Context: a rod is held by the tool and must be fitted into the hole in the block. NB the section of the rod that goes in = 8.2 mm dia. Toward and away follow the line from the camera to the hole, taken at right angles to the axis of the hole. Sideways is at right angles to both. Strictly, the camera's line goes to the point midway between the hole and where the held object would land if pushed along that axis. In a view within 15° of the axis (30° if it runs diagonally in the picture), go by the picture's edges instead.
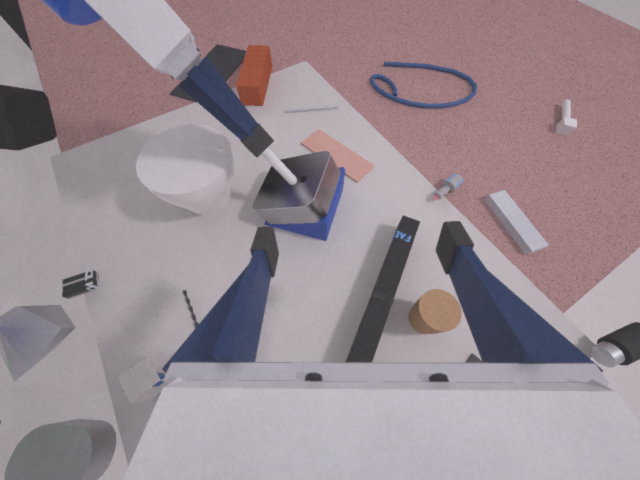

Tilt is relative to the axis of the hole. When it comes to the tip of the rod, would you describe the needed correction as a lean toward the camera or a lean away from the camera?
Away
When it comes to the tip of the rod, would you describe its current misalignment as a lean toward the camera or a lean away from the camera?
Toward
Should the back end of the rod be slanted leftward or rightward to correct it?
It should be slanted rightward.
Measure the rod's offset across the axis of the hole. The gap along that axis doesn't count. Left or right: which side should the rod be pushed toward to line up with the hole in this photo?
right
